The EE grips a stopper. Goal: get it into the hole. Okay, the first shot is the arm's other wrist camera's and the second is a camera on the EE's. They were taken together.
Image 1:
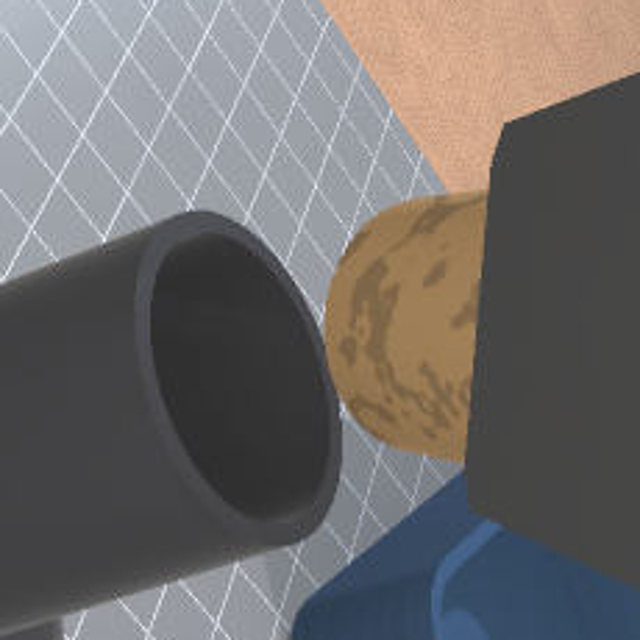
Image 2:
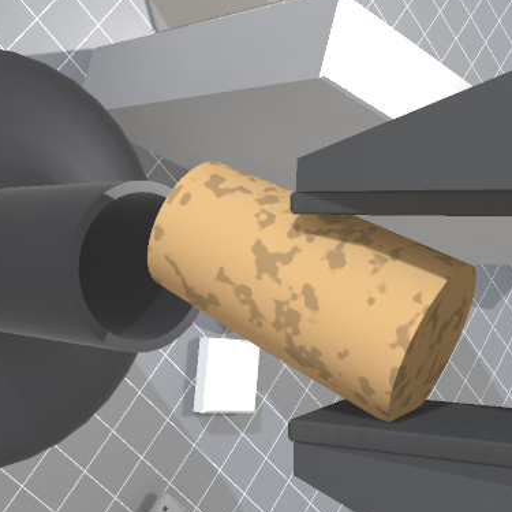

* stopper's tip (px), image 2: (191, 224)
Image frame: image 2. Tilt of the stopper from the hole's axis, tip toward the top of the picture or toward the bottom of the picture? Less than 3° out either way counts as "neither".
up
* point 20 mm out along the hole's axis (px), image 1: (532, 274)
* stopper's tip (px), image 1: (430, 324)
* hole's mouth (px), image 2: (143, 266)
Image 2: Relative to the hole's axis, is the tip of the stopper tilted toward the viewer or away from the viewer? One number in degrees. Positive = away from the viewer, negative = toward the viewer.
-22
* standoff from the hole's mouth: 10.3 mm
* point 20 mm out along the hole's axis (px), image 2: (249, 271)
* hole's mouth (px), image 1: (245, 375)
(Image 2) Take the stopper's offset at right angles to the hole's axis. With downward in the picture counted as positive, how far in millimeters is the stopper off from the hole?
-5.2 mm
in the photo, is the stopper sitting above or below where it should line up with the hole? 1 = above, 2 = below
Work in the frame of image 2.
1
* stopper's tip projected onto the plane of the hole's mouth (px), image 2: (140, 224)
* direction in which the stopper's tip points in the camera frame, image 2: [-0.83, -0.40, 0.39]
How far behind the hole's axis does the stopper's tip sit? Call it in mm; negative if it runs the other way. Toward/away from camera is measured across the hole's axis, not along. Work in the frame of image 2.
-0.7
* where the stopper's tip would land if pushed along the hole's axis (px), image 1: (290, 373)
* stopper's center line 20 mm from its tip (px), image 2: (338, 298)
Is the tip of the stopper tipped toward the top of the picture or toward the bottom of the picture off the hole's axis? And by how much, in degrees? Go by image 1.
13° up
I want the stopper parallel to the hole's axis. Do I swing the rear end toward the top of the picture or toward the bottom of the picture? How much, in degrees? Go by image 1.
13° up
